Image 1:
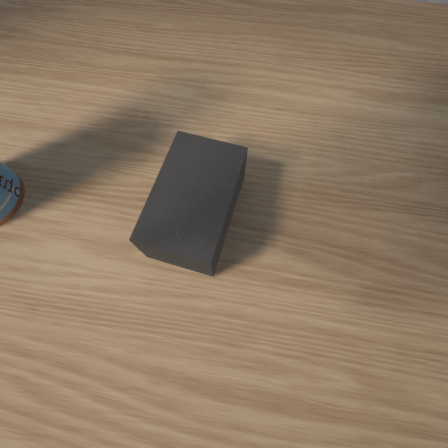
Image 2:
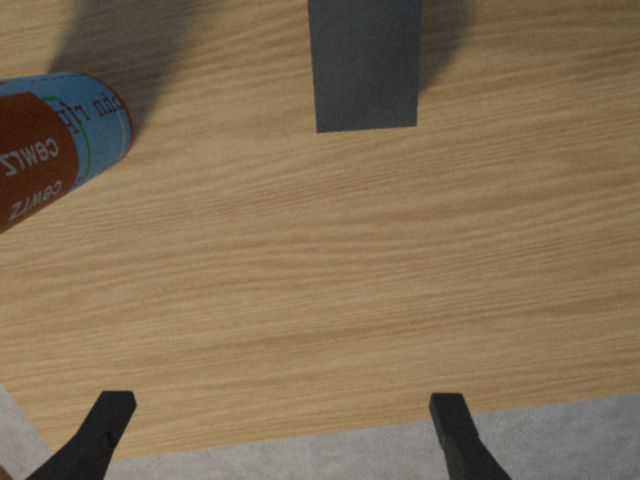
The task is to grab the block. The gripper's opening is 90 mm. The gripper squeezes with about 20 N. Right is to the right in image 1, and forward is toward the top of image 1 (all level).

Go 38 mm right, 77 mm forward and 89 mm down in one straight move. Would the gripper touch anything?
No.
